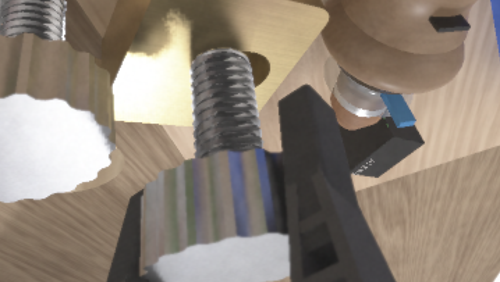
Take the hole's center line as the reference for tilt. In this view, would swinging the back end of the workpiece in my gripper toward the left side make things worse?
Yes
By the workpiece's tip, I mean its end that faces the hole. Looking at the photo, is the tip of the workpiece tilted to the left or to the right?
To the right.
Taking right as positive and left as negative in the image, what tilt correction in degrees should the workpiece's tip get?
-6°
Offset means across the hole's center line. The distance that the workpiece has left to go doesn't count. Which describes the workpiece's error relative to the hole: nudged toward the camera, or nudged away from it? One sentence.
It's nudged toward the camera.
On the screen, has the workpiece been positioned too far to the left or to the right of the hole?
It has been positioned too far to the left.
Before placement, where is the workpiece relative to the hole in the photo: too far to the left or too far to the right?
It's too far to the left.
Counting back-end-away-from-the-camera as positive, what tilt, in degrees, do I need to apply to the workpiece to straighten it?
-4 degrees
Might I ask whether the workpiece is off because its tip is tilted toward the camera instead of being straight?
Yes
